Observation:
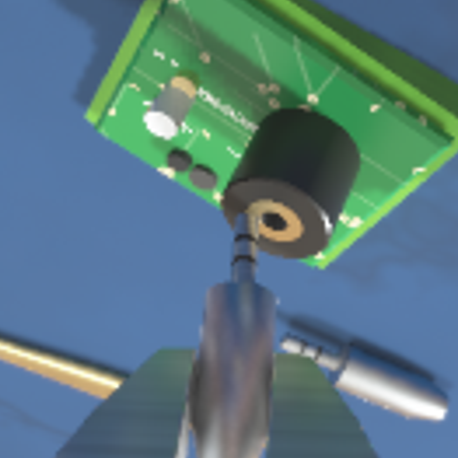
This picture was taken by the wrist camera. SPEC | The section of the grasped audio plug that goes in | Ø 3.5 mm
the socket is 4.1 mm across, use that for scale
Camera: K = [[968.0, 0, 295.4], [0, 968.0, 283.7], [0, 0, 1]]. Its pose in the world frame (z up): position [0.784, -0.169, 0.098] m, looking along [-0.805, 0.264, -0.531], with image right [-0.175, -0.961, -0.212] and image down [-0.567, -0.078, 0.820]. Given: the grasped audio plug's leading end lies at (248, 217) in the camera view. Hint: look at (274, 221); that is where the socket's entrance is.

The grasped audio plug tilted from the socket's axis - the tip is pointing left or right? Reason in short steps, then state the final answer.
Tip at (248, 217)
30 mm back along its center line: (232, 406)
If it were straight, that would be at (164, 385)
The difference has a component of 70.8 px right
At about 7.8 px/mm, that's 70.8 / 7.8 = 9.1 mm
Its back end leans asin(9.1 / 30) = 18° that way, so its tip points left
Final answer: Left
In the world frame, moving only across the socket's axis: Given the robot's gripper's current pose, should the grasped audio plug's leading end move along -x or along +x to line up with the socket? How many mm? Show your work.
Move right ≈ 3.7 mm, along [-0.45, -0.88, 0.14]
Move farther from the camera ≈ -1.2 mm, along [-0.89, 0.46, 0.03]
x: 3.7 × -0.45 + -1.2 × -0.89 = -0.6 mm
Final answer: -x, 0.6 mm
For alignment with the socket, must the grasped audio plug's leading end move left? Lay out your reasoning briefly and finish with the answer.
Tip at (248, 217), socket at (274, 221)
Gap along the axis ≈ 0.5 mm
Pushed straight in, it lands at (249, 214)
Its miss has a component of 25.5 px left
Scale that way ≈ 6.9 px/mm
Offset = 25.5 / 6.9 = 3.7 mm
Final answer: No
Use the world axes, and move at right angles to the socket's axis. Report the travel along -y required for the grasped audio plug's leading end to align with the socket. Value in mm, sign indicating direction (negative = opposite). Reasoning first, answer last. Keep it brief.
Move right ≈ 3.7 mm, along [-0.45, -0.88, 0.14]
Move farther from the camera ≈ -1.2 mm, along [-0.89, 0.46, 0.03]
y: 3.7 × -0.88 + -1.2 × 0.46 = -3.8 mm
Final answer: 3.8
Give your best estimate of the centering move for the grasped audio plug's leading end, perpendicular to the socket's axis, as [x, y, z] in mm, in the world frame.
[-0.6, -3.8, 0.5]
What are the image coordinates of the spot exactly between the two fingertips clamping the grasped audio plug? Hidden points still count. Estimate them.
(235, 366)
